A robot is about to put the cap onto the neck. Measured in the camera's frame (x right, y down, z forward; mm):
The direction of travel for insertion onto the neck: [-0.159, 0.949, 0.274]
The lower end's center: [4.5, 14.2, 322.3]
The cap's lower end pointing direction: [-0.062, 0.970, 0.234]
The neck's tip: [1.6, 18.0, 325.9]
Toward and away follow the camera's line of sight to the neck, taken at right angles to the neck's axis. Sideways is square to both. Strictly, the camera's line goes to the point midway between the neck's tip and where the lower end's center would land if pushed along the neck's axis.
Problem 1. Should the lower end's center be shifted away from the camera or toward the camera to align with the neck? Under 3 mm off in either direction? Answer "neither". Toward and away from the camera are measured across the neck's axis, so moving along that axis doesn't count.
neither
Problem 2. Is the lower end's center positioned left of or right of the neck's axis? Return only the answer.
Right
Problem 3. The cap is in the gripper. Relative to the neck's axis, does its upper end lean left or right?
Left
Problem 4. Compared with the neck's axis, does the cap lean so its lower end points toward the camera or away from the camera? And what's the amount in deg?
Toward, 2 deg
